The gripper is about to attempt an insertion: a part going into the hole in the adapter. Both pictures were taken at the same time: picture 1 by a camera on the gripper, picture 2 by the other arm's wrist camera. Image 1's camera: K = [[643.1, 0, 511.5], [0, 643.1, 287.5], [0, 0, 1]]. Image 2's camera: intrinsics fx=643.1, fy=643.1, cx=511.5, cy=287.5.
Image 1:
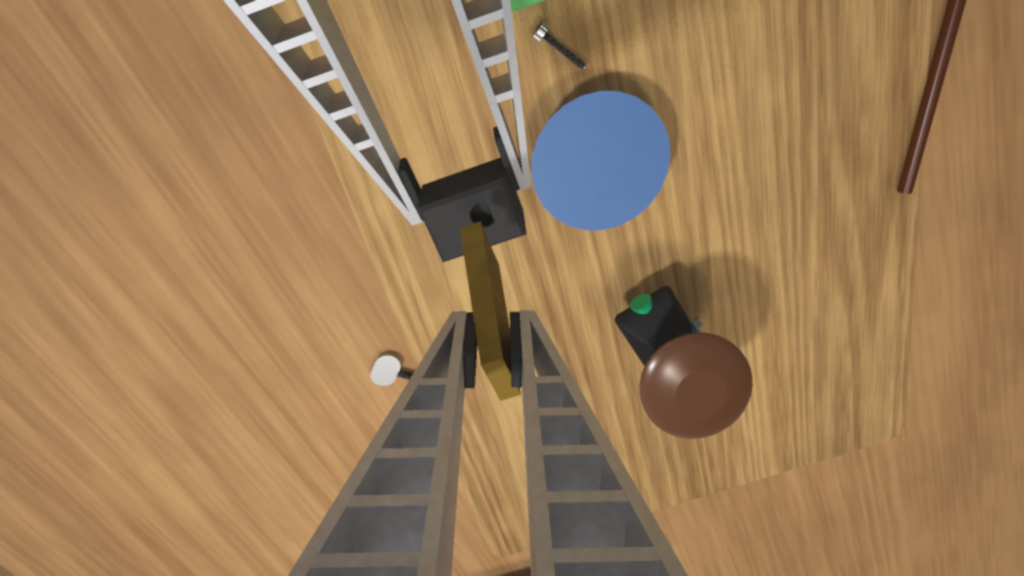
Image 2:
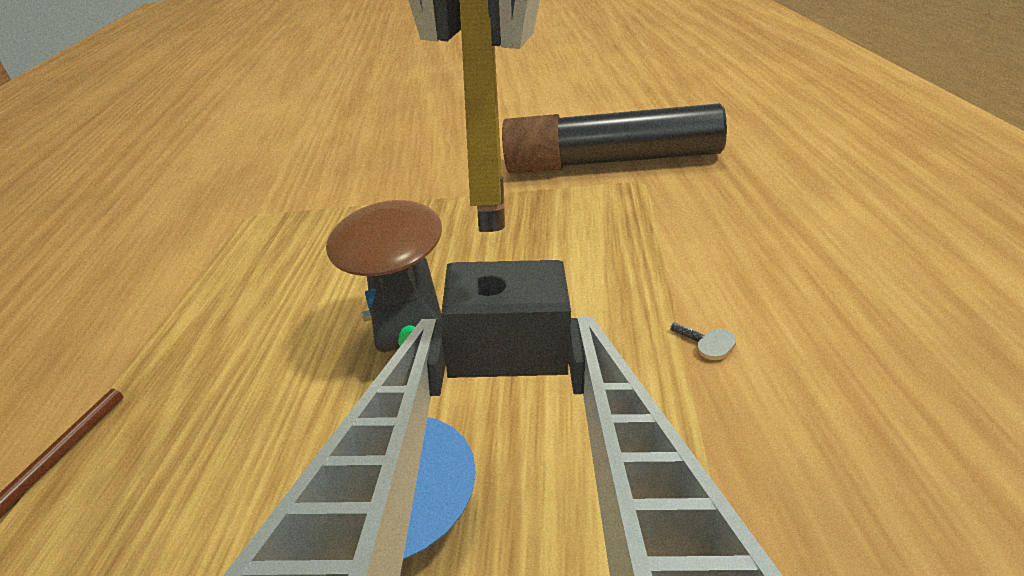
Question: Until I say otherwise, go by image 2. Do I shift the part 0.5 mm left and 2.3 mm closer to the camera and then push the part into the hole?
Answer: No. That move goes the wrong way. Swing the part's tail end 14 degrees closer to the camera, pivoting on its tip. Move the part 0.5 mm left and 2.3 mm farther from the camera. Then guide it straight in.
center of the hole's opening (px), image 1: (483, 215)
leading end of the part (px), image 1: (477, 231)
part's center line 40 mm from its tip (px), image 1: (499, 370)
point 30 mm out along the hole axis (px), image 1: (483, 276)
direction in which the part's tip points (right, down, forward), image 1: [-0.14, -0.68, 0.72]
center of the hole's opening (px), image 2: (488, 285)
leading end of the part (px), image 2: (488, 227)
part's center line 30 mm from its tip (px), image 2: (478, 35)
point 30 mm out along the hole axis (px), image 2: (481, 125)
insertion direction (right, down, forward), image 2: [0.01, 0.82, 0.57]
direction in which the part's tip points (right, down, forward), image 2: [0.04, 0.93, 0.35]
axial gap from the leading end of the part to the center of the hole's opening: 13.2 mm
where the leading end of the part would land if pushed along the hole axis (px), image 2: (491, 292)
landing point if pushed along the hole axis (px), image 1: (477, 208)

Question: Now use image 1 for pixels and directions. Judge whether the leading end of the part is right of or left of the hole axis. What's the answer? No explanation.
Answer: left

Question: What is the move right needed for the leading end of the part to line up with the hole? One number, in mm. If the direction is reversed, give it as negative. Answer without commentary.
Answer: 1.4
